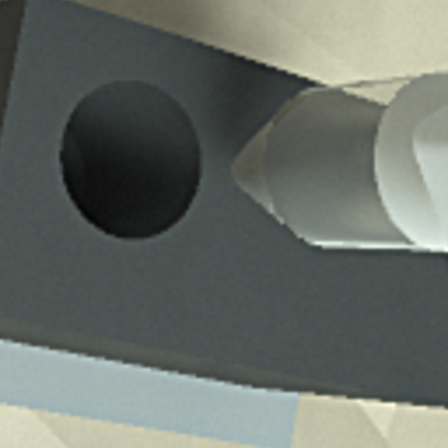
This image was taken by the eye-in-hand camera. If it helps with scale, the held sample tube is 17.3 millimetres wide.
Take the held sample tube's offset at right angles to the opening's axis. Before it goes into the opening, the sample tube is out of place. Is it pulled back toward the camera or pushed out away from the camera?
Pushed out

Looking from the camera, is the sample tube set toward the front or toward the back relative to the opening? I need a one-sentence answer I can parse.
It is set toward the back.

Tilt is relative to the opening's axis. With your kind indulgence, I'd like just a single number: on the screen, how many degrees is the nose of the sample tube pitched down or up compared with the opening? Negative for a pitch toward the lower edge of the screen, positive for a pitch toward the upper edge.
+2°

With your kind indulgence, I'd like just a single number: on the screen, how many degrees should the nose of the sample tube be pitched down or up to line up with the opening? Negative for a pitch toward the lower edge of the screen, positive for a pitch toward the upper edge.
-2°

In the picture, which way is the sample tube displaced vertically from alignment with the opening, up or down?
Down

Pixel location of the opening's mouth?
(132, 159)

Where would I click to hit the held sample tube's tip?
(246, 169)

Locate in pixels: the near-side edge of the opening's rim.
(61, 170)

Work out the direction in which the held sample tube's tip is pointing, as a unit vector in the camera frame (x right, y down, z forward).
[-0.52, -0.10, 0.85]

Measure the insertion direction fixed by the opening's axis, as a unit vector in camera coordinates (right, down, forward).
[-0.50, -0.06, 0.86]

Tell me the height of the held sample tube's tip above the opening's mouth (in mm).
6.1 mm

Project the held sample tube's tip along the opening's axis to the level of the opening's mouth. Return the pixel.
(218, 173)
